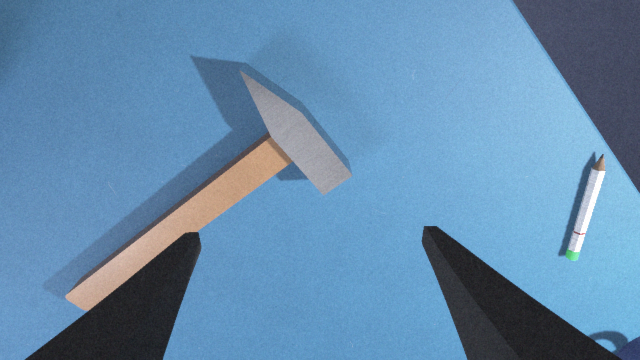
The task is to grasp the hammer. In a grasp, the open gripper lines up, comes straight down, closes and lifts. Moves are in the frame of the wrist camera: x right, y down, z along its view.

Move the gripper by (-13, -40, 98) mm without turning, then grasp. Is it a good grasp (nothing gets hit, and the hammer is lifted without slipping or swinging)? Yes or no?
No

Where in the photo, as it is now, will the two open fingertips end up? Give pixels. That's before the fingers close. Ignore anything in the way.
(239, 133) and (344, 131)

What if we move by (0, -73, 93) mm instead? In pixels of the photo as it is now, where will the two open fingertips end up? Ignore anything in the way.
(262, 69) and (369, 67)

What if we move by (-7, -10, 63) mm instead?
(233, 191) and (363, 188)
